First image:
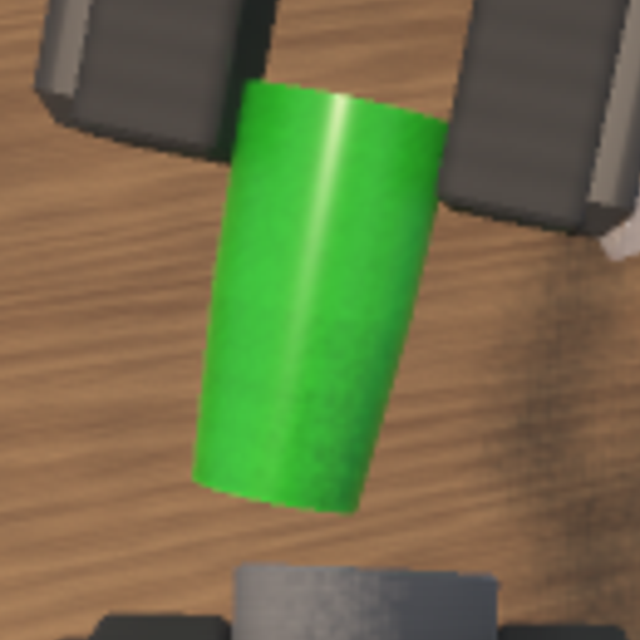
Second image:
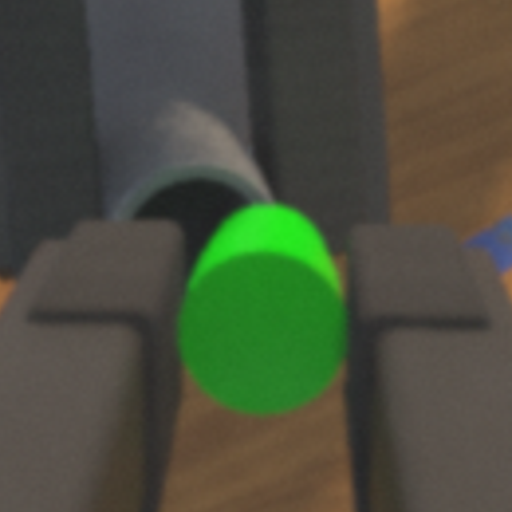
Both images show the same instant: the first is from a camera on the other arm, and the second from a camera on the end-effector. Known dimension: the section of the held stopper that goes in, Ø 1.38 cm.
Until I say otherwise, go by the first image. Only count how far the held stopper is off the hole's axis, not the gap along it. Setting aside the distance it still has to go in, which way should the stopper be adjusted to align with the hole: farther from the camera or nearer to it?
Nearer

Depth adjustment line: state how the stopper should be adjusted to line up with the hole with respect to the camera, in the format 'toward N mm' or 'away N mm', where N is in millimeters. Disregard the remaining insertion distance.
toward 0.8 mm

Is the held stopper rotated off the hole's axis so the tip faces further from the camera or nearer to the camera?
further

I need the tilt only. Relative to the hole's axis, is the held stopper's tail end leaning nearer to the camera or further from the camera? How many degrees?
nearer, 8 degrees

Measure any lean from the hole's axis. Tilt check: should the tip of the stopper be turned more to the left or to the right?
right

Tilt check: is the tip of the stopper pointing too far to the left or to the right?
left
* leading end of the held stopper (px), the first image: (275, 494)
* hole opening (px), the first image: (367, 569)
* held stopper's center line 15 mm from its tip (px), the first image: (316, 279)
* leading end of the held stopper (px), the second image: (267, 262)
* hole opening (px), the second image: (196, 246)
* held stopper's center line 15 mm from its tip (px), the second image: (265, 299)
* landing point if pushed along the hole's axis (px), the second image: (260, 245)
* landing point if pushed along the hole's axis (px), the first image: (272, 566)

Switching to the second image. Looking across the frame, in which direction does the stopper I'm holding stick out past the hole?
To the right.

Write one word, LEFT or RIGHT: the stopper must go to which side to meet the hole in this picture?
LEFT
